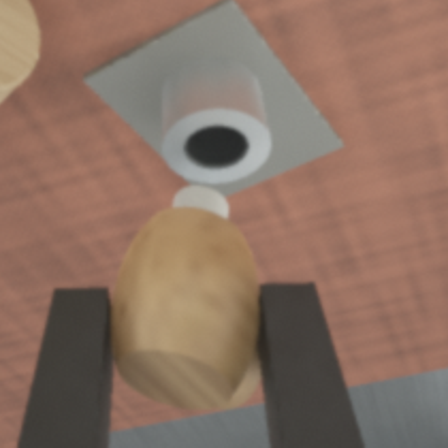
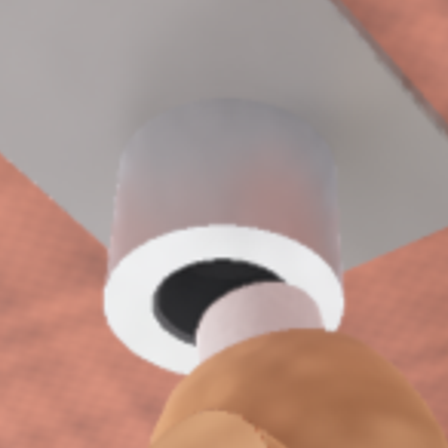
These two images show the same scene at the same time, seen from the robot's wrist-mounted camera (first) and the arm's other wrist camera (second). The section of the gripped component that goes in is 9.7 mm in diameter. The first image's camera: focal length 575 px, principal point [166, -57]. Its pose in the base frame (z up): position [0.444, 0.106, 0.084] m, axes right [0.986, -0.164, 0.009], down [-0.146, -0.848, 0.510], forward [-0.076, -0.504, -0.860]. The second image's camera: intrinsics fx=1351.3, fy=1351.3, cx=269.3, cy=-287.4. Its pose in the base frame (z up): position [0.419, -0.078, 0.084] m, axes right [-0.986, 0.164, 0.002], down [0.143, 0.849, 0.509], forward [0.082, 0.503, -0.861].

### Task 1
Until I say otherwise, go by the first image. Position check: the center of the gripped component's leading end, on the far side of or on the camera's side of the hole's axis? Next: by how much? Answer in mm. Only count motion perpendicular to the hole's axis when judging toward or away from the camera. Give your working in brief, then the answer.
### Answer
The first image: tip at [201, 202], hole at [216, 147]
The second image: tip at [258, 323], hole at [223, 305]
Let g be the gap along the axis, d the offset away from the first image's camera, and s the offset to the right in the first image
s ≈ -3.5 mm
In the first image it looks 9.0 mm out along the axis: 0.77 g + 0.64 d + 0.01 s = 9.0
In the second image it looks 1.2 mm out along the axis: 0.81 g - 0.58 d + 0.08 s = 1.2
Solving: g = 6.4 mm, d = 6.4 mm
=> 6.4 mm to the far side
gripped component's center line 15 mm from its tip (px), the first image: [188, 286]
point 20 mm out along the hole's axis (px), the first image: [227, 253]
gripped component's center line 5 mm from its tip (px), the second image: [271, 382]
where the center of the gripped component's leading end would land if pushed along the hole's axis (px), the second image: [258, 251]
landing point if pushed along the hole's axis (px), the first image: [199, 172]
